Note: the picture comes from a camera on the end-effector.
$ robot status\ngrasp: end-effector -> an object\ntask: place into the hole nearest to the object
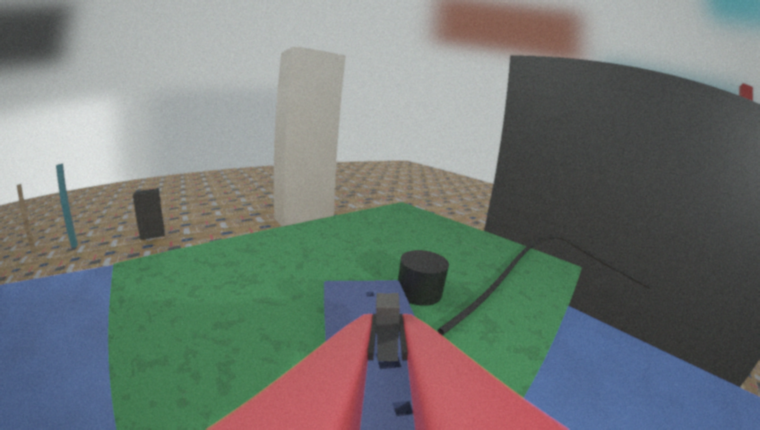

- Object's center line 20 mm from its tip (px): (387, 328)
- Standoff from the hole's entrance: 4.3 mm
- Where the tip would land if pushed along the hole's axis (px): (386, 359)
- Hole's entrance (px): (388, 360)
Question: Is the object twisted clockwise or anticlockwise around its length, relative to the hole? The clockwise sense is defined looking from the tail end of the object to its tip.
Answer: Clockwise
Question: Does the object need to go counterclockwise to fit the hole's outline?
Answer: Yes
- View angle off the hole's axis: 42°
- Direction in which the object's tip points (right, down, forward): [0.00, 0.93, 0.38]
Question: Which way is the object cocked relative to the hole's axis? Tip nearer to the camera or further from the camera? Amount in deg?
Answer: 4° further
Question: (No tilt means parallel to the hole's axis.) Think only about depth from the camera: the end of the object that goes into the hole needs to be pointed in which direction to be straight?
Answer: Toward the camera
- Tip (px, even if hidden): (387, 354)
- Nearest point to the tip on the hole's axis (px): (389, 355)
